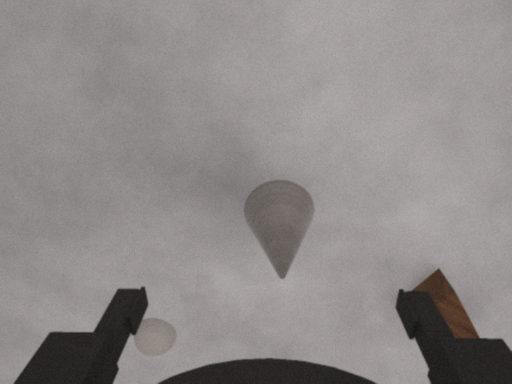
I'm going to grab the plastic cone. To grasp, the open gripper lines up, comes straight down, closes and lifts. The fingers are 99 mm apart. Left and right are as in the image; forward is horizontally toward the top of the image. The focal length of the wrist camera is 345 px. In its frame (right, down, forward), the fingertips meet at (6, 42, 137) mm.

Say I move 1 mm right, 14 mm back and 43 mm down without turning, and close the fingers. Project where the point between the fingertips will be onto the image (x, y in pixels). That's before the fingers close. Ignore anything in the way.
(271, 258)

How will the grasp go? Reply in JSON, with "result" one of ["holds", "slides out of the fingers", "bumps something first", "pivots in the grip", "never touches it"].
{"result": "holds"}
